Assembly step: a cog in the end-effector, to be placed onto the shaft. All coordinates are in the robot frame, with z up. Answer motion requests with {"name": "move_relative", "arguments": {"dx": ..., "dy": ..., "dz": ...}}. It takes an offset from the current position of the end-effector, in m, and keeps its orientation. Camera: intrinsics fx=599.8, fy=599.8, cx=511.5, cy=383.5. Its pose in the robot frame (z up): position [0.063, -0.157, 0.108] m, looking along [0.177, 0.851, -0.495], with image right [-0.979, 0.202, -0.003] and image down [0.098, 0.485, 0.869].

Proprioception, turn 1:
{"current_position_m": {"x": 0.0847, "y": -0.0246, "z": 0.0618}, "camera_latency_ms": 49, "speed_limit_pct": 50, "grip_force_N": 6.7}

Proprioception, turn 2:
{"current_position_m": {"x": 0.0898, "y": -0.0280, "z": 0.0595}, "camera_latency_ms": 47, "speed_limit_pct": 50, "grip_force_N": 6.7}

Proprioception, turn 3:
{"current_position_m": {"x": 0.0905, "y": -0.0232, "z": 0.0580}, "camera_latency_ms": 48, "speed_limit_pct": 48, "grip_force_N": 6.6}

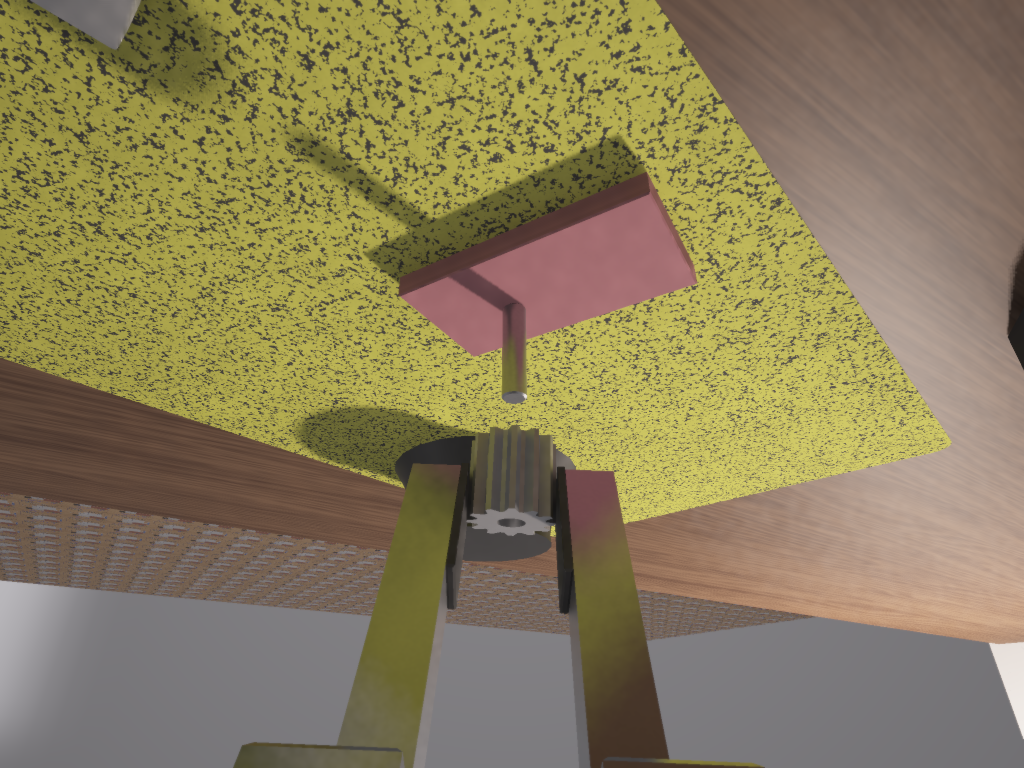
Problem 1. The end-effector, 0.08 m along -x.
{"name": "move_relative", "arguments": {"dx": -0.0800, "dy": 0.0000, "dz": 0.0000}}

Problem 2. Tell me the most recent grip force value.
6.6 N
